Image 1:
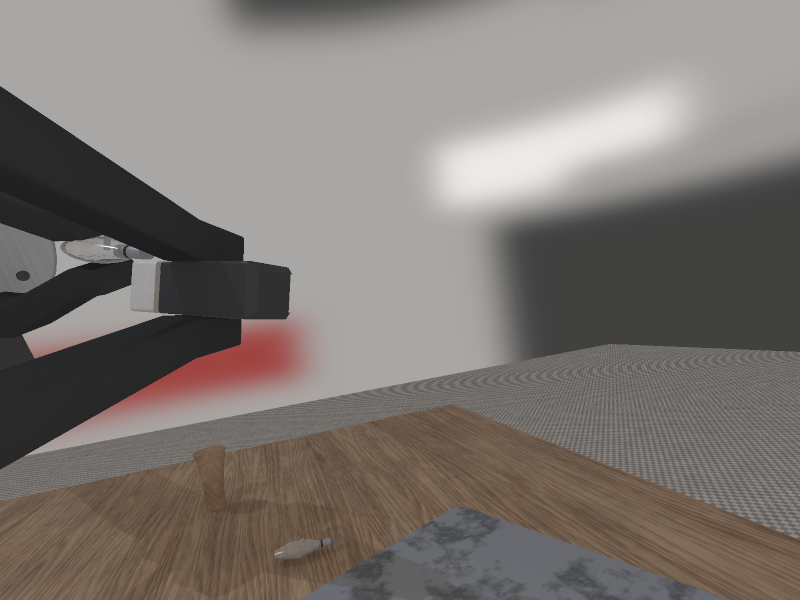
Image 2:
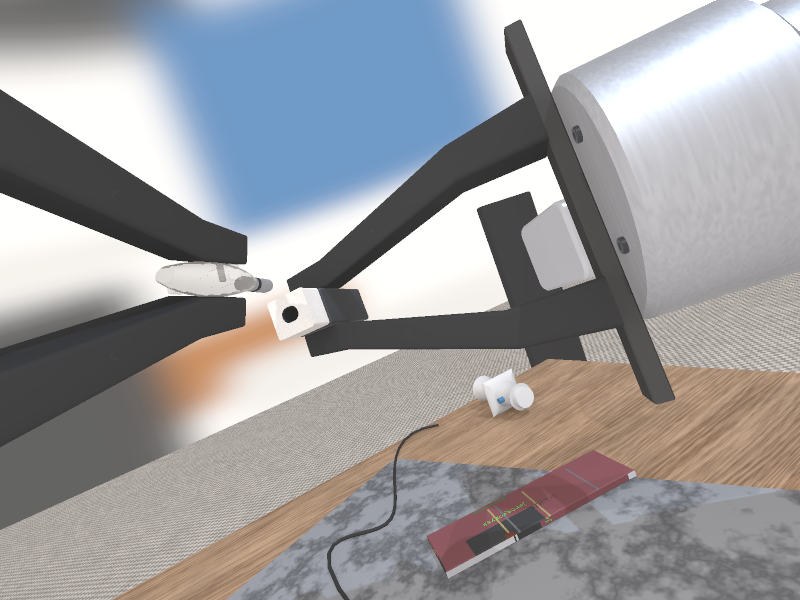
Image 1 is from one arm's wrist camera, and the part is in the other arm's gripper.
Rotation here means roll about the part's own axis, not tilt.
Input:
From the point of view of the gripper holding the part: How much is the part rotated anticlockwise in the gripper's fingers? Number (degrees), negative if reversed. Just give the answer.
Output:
20.3
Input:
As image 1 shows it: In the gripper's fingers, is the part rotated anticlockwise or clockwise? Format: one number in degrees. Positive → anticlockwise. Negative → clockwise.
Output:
-20.3
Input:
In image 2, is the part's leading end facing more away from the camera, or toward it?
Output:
Away
